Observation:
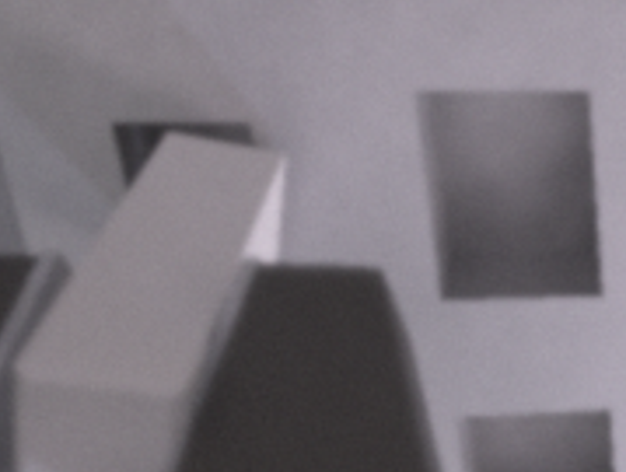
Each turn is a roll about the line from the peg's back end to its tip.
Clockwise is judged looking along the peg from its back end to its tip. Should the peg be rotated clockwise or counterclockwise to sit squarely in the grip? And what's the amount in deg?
Counterclockwise, 14.1°
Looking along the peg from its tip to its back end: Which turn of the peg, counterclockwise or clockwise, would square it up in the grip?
Clockwise
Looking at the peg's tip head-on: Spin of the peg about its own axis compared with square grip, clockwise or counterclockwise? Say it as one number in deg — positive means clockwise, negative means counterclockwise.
-14.1
